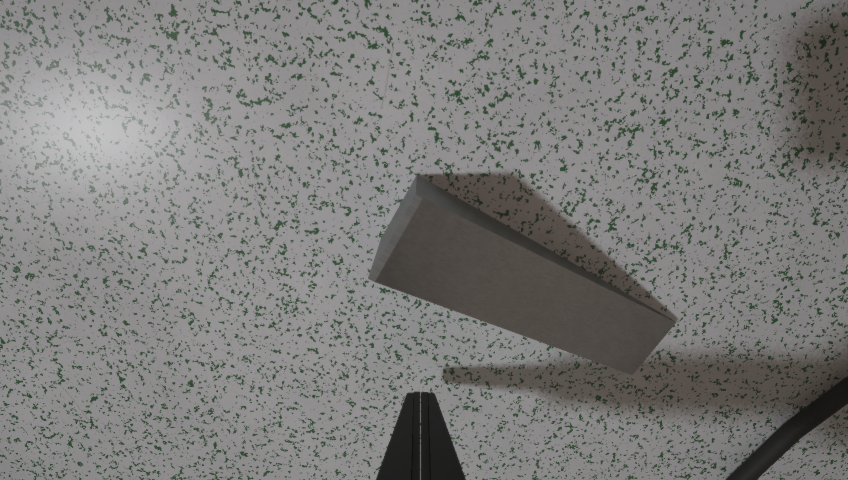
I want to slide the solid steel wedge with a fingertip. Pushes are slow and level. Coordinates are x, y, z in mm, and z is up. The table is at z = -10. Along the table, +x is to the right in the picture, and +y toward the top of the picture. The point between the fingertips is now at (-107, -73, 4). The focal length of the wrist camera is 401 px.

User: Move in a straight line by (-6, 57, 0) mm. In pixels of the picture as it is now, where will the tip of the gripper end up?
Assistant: (400, 238)

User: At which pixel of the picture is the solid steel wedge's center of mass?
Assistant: (501, 273)

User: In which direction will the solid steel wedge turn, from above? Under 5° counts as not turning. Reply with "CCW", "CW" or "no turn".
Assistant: CW
